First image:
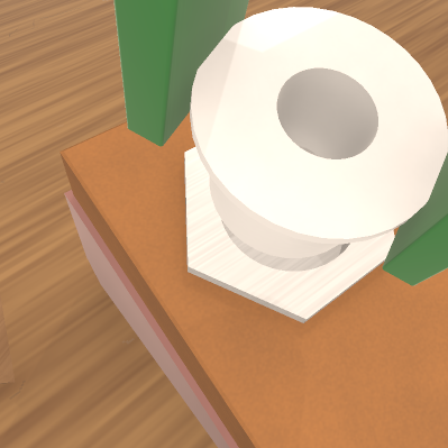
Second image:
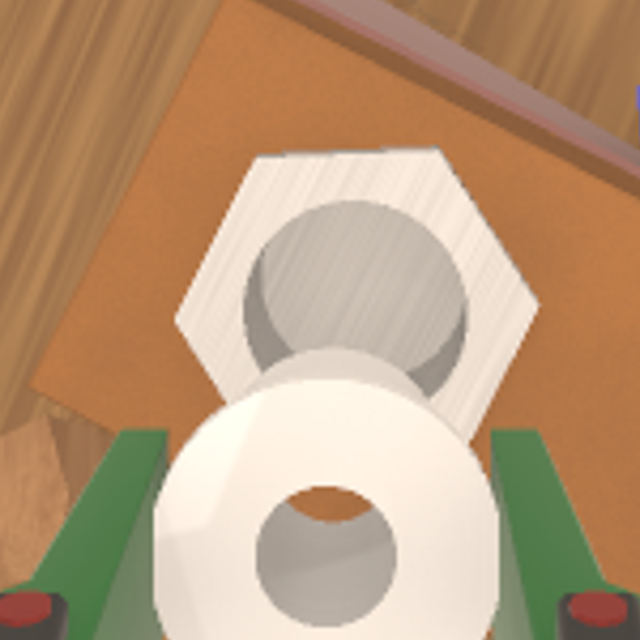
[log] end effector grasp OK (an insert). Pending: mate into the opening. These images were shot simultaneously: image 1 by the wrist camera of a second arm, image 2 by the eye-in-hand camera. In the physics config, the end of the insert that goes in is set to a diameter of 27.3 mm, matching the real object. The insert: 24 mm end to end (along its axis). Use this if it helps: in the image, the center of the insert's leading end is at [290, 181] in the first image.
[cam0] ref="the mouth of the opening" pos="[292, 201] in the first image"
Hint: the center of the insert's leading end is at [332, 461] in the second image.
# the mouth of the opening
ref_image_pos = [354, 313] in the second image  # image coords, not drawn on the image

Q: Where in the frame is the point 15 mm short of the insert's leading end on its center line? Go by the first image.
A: [312, 141]
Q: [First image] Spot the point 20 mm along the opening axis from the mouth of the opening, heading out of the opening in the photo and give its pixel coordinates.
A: [310, 158]
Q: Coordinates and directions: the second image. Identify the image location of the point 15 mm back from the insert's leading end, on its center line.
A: [328, 517]
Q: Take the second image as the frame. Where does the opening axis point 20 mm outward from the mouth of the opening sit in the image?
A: [342, 361]
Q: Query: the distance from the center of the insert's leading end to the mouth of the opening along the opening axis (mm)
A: 26.8
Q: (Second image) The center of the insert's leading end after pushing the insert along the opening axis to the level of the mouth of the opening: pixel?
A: [350, 382]
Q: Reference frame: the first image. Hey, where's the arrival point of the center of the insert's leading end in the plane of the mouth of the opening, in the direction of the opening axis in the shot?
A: [269, 237]
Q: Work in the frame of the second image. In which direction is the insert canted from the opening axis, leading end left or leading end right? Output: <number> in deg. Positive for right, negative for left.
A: -4
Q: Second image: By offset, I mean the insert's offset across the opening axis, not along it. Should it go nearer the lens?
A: Yes
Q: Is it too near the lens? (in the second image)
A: No
